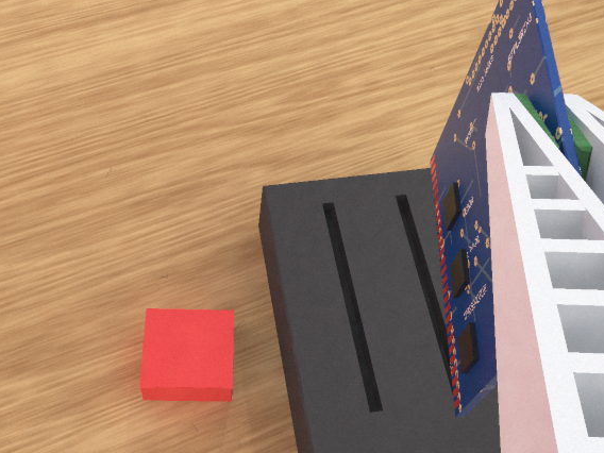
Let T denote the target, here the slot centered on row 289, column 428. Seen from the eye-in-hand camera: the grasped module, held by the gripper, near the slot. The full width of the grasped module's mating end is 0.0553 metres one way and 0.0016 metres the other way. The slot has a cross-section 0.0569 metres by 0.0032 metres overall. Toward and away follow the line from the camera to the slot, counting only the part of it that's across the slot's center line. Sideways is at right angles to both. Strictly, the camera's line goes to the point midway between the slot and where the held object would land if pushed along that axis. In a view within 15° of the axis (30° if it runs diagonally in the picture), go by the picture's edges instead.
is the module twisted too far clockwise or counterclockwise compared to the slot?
clockwise

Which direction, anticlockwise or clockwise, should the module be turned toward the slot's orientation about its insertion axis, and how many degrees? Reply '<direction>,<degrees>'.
anticlockwise,11

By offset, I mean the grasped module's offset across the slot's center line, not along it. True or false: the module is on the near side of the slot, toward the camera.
True
